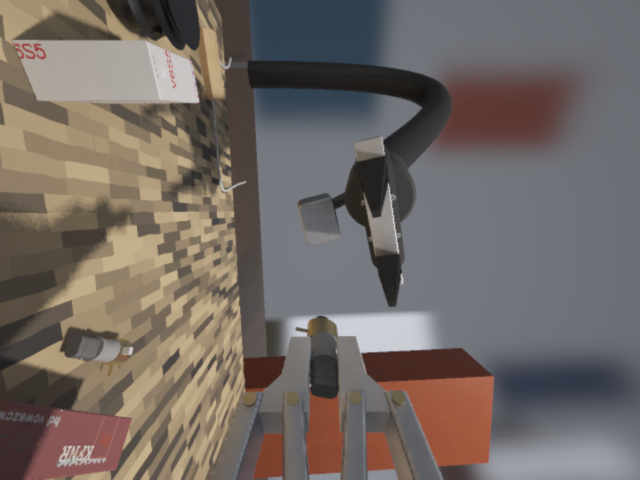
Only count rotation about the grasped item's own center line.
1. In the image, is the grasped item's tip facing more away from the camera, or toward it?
away
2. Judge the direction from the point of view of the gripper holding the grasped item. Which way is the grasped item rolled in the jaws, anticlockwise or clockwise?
clockwise
